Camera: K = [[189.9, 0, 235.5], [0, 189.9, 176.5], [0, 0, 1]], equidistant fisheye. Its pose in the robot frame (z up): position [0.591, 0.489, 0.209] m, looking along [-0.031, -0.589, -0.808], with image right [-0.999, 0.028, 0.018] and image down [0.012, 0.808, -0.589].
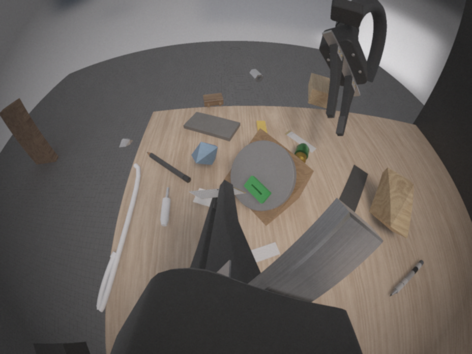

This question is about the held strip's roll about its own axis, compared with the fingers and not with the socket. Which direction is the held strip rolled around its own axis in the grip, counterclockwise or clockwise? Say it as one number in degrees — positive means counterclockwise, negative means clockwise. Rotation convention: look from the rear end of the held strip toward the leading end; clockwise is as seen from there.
+21
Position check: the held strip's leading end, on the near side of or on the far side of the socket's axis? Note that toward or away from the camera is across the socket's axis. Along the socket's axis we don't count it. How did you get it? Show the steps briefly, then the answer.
Leading end at (240, 189), socket at (256, 189)
Gap along the axis ≈ 29.1 mm
Pushed straight in, it lands at (253, 189)
Its miss has a component of 2.3 px to the far side
Scale that way ≈ 0.79 px/mm
Offset = 2.3 / 0.79 = 2.9 mm
So: far side
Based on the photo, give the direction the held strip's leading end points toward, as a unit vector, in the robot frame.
[-0.62, -0.47, -0.63]
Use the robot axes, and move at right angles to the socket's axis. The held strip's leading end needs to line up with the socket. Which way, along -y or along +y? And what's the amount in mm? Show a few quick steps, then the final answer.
Move toward the bottom of the picture ≈ -0.3 mm, along [0.00, 0.85, -0.53]
Move to the far side ≈ -3.0 mm, along [0.82, -0.31, -0.49]
y: -0.3 × 0.85 + -3.0 × -0.31 = 0.7 mm
So: 0.7 mm +y
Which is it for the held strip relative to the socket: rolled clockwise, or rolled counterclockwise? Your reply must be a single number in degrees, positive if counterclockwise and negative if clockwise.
+21
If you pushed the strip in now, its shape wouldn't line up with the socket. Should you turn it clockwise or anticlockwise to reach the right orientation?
Turn it clockwise.
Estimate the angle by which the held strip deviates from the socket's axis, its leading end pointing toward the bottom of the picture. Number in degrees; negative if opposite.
-4
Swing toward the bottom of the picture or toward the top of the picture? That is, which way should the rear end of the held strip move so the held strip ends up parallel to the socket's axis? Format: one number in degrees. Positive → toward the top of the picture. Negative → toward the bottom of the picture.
+4
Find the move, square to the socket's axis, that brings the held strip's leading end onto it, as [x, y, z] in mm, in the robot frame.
[-2.4, 0.7, 1.6]
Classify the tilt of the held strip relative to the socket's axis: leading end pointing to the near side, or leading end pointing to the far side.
near side
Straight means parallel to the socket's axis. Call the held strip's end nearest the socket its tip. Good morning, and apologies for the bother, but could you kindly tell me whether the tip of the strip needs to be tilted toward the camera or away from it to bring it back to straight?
Away
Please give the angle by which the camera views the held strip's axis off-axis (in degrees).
36
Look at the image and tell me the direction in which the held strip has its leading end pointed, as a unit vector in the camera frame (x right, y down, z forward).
[0.60, -0.01, 0.80]
